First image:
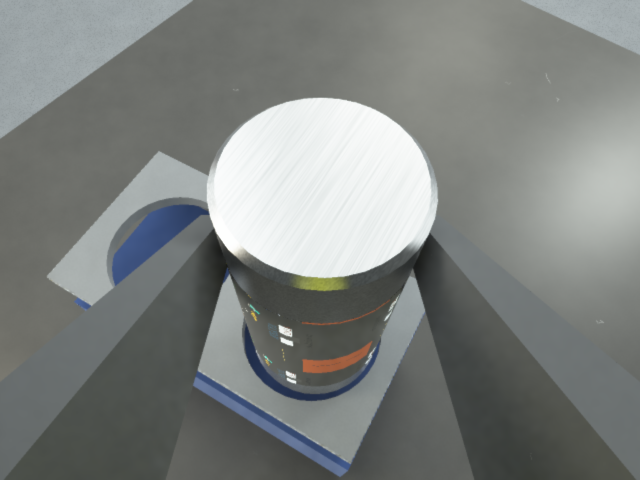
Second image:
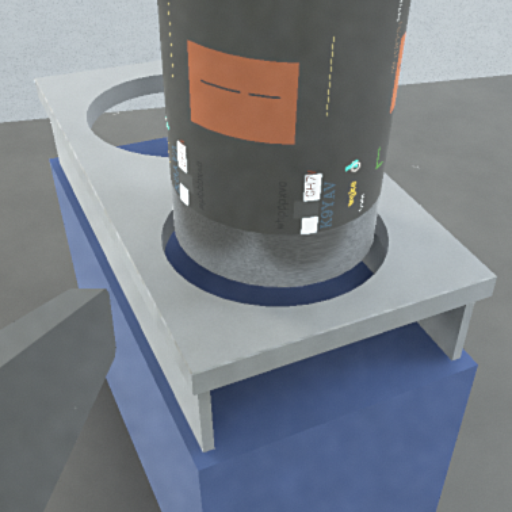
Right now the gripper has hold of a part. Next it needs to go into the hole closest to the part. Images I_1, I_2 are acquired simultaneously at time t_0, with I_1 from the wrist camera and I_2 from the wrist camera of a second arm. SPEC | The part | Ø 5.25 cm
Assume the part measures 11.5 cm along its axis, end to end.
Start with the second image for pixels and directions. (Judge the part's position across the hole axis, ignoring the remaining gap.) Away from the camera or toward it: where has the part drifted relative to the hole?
Toward it

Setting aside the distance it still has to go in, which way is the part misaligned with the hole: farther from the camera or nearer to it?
Nearer

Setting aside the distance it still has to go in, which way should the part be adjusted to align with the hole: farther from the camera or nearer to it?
Farther
